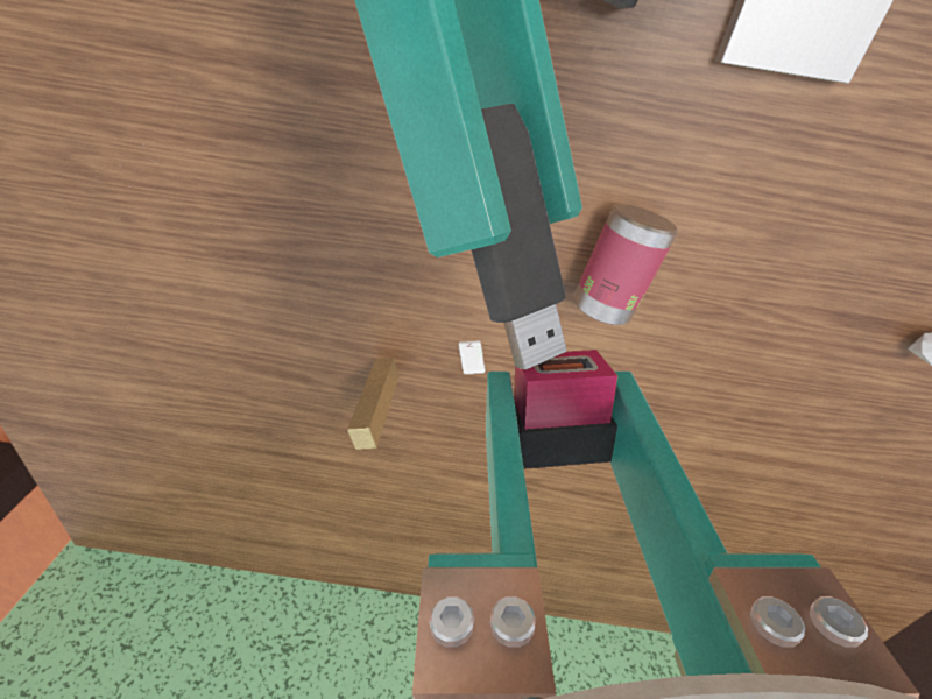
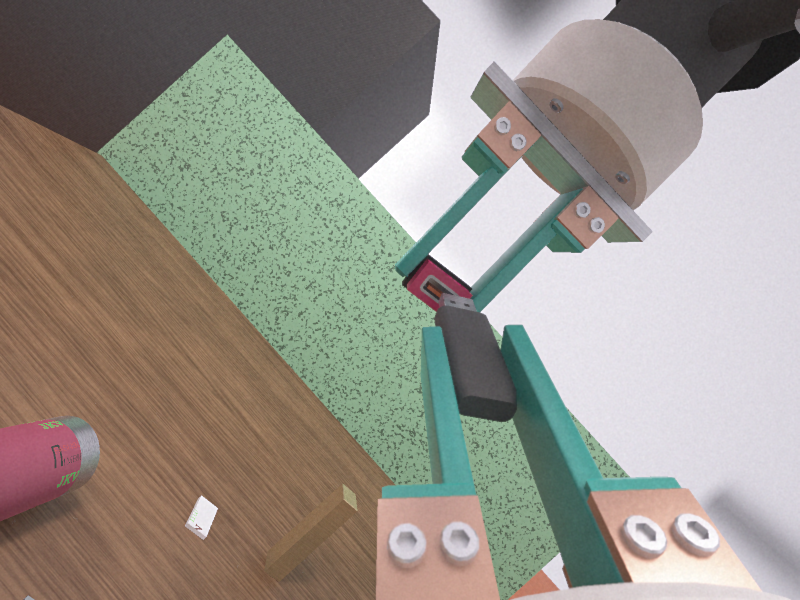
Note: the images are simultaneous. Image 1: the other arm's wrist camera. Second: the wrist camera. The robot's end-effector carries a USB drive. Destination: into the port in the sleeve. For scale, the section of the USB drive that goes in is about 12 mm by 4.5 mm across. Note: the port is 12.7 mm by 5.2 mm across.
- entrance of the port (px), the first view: x=564, y=364
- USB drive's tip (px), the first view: x=541, y=359
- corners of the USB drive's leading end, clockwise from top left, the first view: x=514, y=367, x=555, y=349, x=567, y=351, x=525, y=370
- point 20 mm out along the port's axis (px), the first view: x=572, y=283
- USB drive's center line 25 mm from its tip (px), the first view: x=514, y=253
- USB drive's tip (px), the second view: x=455, y=300
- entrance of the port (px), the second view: x=439, y=292
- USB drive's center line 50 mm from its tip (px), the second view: x=483, y=397
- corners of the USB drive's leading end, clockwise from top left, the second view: x=441, y=292, x=472, y=299, x=468, y=309, x=438, y=302
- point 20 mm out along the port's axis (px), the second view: x=444, y=303
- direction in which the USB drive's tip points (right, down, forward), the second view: [-0.03, -0.51, 0.86]
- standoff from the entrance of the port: 2.4 mm
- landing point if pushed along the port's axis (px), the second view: x=454, y=299
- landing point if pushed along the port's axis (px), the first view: x=540, y=368

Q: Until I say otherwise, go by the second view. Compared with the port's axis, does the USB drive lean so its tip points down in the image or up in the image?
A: up

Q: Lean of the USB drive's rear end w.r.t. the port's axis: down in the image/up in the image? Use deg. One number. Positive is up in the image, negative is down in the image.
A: -19.4

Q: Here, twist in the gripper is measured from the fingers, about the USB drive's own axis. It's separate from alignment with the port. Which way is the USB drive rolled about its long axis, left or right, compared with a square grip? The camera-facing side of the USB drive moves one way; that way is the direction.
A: right

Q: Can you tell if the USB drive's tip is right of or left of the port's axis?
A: right

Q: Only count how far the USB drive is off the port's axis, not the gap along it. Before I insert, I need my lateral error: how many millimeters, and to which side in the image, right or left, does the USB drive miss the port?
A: 5.6 mm, right

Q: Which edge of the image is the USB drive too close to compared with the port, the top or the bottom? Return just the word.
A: bottom

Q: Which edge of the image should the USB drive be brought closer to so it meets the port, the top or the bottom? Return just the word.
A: top

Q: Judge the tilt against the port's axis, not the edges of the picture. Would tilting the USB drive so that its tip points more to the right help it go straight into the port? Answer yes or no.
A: yes

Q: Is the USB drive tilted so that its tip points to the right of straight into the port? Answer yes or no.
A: no

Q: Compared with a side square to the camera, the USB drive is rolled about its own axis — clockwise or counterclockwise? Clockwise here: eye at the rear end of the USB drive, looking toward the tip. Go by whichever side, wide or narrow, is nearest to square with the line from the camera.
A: clockwise

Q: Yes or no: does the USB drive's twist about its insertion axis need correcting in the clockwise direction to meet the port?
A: Yes

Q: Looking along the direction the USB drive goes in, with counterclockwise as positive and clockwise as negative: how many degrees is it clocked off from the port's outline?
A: 22.4°

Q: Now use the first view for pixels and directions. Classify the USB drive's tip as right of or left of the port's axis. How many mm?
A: left, 5.3 mm

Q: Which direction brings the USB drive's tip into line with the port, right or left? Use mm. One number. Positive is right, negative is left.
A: +5.3

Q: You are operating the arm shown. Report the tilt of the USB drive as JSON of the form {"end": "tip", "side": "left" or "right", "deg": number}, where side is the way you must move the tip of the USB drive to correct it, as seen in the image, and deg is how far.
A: {"end": "tip", "side": "left", "deg": 17.4}

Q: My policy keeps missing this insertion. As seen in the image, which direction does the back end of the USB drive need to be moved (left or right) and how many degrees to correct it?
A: Right, 17.4 degrees

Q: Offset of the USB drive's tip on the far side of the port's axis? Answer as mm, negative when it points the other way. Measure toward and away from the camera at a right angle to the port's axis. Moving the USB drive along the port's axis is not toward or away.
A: -3.2

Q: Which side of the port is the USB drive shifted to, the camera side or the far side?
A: The camera side, 3.2 mm.
